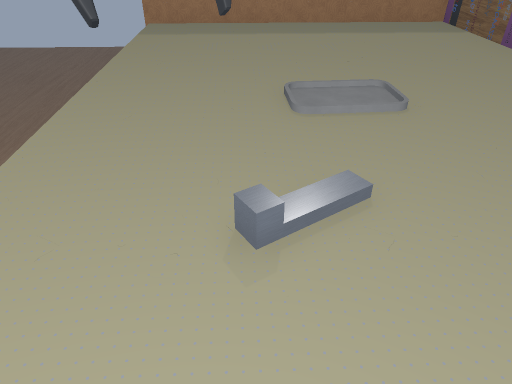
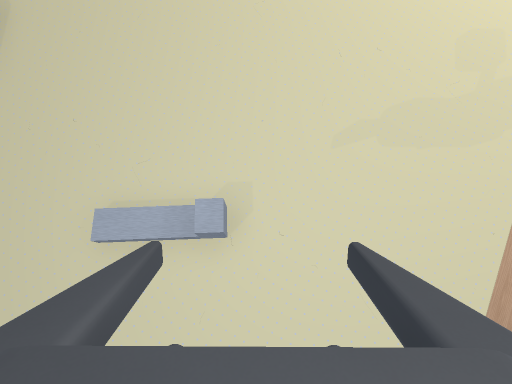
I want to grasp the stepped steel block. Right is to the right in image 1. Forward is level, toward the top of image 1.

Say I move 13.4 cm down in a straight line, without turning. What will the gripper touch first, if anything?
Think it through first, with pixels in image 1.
Path of the gripper's tip: (165, 18) to (183, 171)
Height above the table: 19.2 cm to 5.8 cm
Nothing is in the way.
Answer: Nothing
